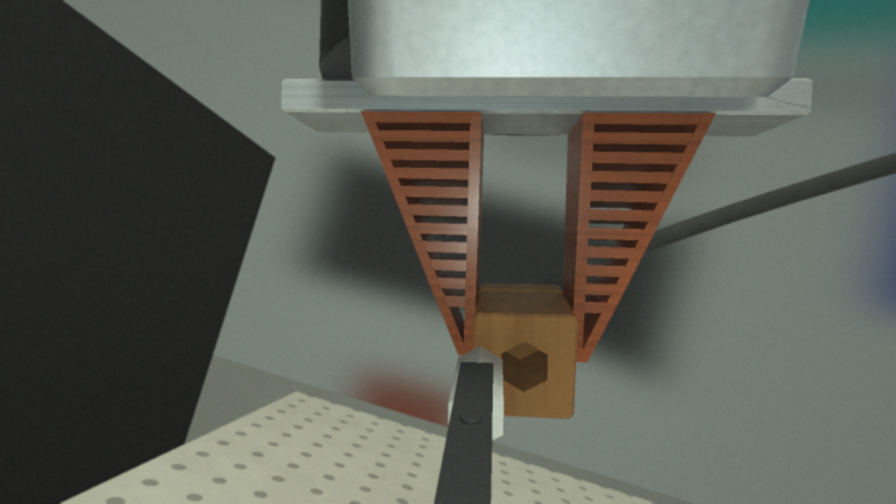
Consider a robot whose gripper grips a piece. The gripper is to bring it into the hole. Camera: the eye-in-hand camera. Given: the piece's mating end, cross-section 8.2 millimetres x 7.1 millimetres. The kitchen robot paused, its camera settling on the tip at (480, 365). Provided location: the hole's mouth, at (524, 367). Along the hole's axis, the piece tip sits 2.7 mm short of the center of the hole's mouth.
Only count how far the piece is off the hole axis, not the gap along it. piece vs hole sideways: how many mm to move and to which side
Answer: 7 mm, right

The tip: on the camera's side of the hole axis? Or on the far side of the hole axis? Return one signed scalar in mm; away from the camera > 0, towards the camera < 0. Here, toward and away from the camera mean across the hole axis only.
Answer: -1

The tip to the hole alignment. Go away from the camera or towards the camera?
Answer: Away

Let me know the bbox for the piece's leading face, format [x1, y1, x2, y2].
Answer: [463, 348, 497, 382]

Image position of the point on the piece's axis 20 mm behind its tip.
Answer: (474, 427)

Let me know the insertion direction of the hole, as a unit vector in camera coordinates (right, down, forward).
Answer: [0.10, -0.17, 0.98]

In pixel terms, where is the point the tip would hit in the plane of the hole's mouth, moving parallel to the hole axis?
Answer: (480, 359)
